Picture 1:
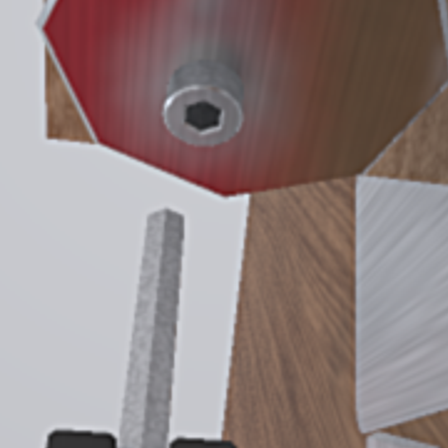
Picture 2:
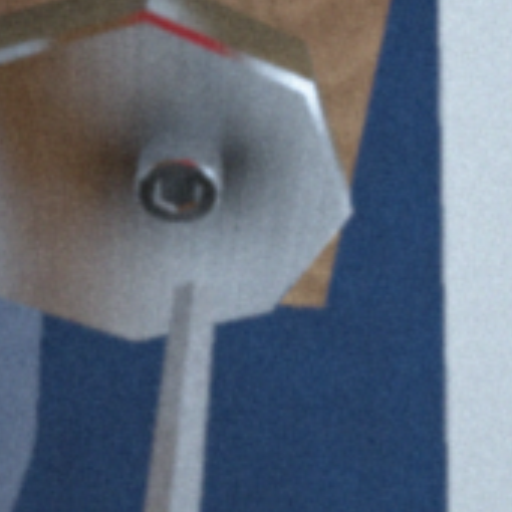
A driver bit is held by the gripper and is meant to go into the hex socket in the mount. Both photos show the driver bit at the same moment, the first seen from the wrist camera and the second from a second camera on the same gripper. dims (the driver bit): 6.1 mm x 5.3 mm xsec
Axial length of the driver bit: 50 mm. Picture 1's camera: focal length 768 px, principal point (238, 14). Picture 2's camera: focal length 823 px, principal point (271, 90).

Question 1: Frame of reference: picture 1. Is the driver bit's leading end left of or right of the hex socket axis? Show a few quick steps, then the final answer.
Tip at (166, 220), hex socket at (202, 118)
Gap along the axis ≈ 21.8 mm
Pushed straight in, it lands at (181, 121)
Its miss has a component of 20.8 px left
Scale that way ≈ 5.88 px/mm
Offset = 20.8 / 5.88 = 3.5 mm
So: Left
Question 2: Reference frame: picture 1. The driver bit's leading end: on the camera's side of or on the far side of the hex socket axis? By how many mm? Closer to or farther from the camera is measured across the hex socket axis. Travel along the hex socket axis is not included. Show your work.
Picture 1: tip at (166, 220), hex socket at (202, 118)
Picture 2: tip at (194, 294), hex socket at (177, 193)
Let g be the gap along the axis, d the offset away from picture 1's camera, and s the offset to the right in picture 1
s ≈ -3.5 mm
In picture 1 it looks 15.4 mm out along the axis: 0.66 g + 0.75 d + 0.02 s = 15.4
In picture 2 it looks 13.2 mm out along the axis: 0.66 g - 0.75 d = 13.2
Solving: g = 21.7 mm, d = 1.5 mm
So: Far side, 1.5 mm
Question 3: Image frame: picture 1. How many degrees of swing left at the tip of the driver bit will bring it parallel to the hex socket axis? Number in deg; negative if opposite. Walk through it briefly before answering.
Tip at (166, 220)
30 mm back along its center line: (145, 423)
If it were straight, that would be at (135, 422)
The difference has a component of 9.5 px right
At about 8.77 px/mm, that's 9.5 / 8.77 = 1.1 mm
Its rear end leans asin(1.1 / 30) = 2° that way, so its tip points left
So: -2
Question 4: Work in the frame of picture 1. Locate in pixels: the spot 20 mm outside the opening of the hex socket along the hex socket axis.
(192, 207)
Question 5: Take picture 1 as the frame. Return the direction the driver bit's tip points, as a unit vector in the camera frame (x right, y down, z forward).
[0.00, -0.55, 0.83]
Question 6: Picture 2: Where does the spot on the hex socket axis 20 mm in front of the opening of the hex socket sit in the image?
(169, 290)
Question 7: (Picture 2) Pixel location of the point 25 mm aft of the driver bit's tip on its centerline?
(176, 467)
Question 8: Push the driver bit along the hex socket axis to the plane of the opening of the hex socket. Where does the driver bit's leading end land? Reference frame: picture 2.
(200, 188)
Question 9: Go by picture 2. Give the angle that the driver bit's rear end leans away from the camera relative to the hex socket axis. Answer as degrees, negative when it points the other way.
0
